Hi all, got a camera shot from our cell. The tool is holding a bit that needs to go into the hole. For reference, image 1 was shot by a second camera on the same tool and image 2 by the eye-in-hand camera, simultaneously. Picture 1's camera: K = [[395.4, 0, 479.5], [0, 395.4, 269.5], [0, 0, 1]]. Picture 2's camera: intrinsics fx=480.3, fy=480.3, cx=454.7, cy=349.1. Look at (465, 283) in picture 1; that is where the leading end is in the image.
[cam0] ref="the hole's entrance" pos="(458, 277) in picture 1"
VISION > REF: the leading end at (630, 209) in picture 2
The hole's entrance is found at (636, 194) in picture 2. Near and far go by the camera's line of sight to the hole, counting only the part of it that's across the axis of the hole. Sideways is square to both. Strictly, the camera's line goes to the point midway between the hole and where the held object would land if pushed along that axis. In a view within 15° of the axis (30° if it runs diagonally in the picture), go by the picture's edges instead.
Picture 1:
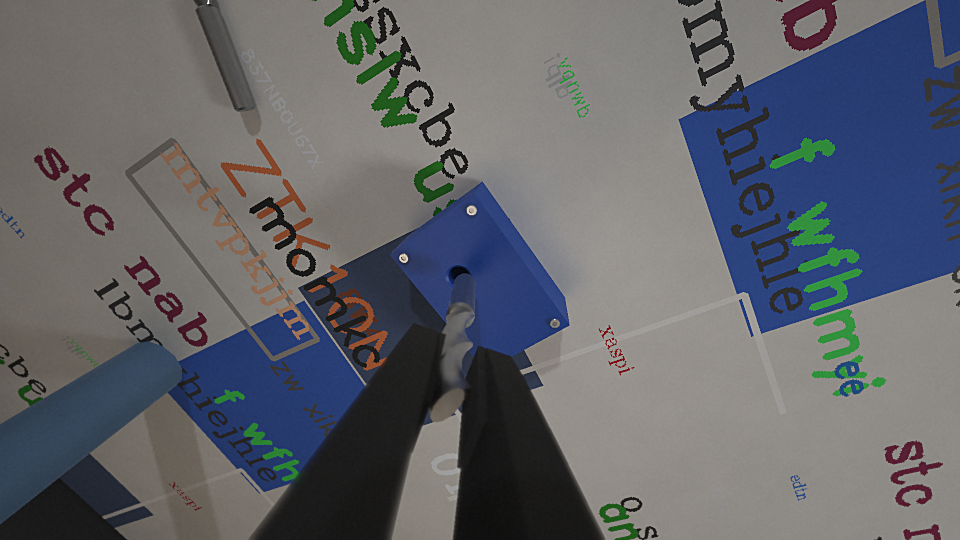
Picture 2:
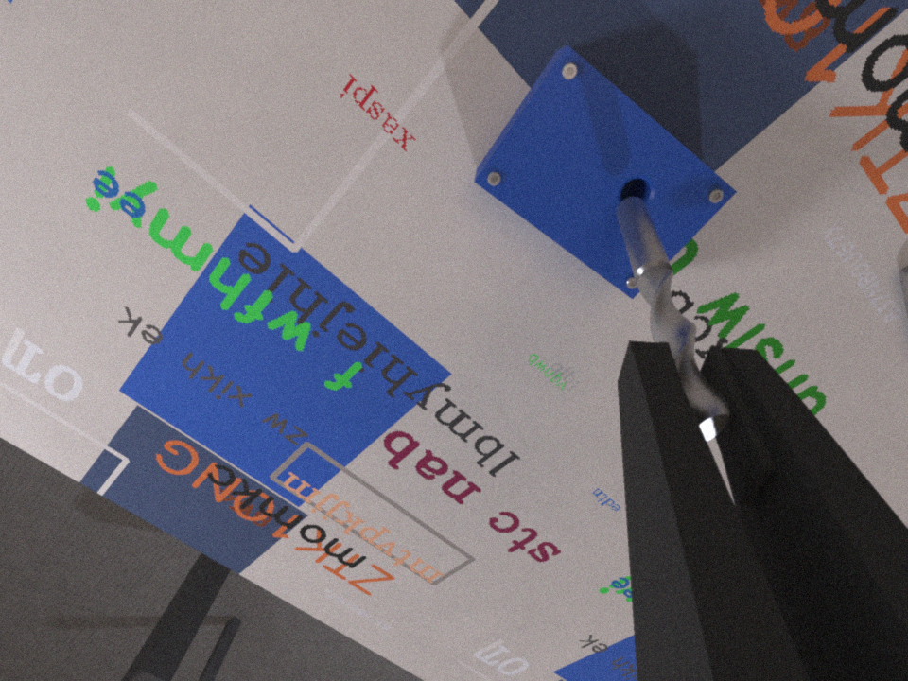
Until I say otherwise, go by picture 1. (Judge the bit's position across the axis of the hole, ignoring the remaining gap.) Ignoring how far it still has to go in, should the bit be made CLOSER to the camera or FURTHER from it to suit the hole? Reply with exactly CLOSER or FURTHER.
FURTHER

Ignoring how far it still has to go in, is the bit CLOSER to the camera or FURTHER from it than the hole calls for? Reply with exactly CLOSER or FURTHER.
CLOSER

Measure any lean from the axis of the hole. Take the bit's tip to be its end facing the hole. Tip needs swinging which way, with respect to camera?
Toward the camera.

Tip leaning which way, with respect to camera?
Away from the camera.

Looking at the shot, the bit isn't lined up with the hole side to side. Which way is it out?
Right

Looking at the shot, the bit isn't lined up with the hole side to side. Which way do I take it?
Left
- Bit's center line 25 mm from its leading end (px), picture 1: (462, 298)
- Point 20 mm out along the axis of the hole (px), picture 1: (450, 294)
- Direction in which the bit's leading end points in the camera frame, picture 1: [0.00, -0.22, 0.98]
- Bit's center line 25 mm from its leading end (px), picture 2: (642, 241)
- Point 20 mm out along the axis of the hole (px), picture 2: (651, 205)
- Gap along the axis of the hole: 11 mm
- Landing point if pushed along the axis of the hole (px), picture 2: (623, 202)
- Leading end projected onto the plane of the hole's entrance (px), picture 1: (468, 274)
